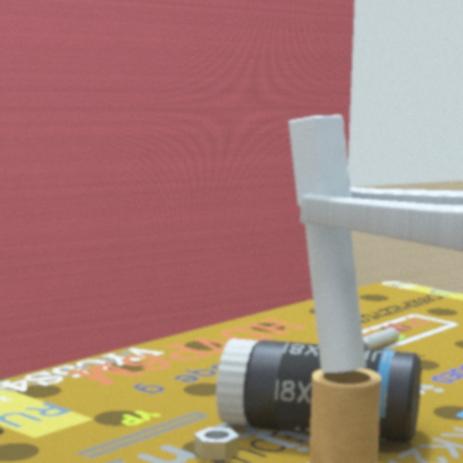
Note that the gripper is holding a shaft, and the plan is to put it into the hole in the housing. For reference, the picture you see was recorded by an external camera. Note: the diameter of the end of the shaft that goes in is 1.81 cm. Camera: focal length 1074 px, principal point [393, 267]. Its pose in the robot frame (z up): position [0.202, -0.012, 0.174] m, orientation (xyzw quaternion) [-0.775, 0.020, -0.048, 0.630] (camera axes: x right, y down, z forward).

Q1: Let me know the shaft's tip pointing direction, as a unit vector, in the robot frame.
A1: [0.14, -0.20, -0.97]
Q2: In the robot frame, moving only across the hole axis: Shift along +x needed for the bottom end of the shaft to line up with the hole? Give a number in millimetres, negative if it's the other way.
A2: 1.2
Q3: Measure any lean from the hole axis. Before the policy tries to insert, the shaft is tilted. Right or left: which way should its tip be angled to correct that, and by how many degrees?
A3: Left, 9 degrees
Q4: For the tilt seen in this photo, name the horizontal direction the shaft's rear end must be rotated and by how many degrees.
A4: Right, 9°
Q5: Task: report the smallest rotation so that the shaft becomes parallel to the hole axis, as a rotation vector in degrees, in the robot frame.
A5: [12, 8, 0]
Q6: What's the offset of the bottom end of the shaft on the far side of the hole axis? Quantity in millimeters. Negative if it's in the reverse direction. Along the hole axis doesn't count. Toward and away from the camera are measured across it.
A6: 2.5
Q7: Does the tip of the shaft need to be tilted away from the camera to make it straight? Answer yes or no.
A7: yes
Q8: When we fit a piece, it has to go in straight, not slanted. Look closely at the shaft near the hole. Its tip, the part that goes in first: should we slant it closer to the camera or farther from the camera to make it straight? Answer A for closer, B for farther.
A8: B
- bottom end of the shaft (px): [343, 369]
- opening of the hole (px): [346, 376]
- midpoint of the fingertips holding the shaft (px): [319, 204]
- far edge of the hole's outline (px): [347, 369]
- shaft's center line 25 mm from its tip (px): [337, 307]
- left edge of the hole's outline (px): [322, 375]
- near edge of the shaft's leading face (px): [343, 371]
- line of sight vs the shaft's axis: 84°
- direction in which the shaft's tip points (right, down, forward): [0.11, 0.99, 0.01]
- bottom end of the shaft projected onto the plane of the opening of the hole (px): [343, 374]
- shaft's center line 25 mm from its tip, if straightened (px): [346, 309]
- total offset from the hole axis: 2.8 mm
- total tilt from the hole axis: 14°
